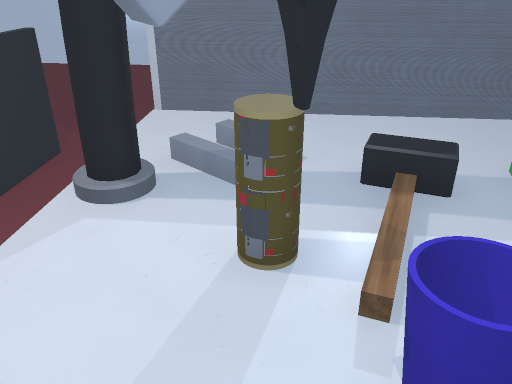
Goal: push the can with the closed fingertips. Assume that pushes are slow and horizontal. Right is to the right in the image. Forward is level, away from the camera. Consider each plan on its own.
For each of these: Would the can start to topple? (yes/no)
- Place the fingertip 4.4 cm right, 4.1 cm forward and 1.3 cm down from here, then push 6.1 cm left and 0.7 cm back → yes
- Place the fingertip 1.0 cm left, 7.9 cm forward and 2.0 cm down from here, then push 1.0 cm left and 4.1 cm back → yes
